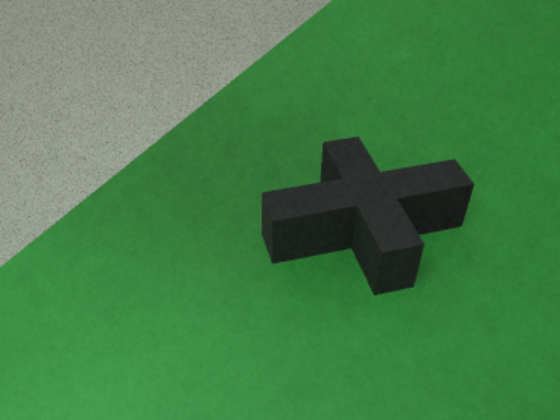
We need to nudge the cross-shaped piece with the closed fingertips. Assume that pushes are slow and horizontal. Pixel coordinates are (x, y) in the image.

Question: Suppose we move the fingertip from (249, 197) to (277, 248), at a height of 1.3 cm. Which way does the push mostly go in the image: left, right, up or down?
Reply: down

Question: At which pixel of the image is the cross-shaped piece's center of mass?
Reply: (365, 210)

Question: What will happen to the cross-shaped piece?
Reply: It slides, and turns counterclockwise by about 30° (seen from above).
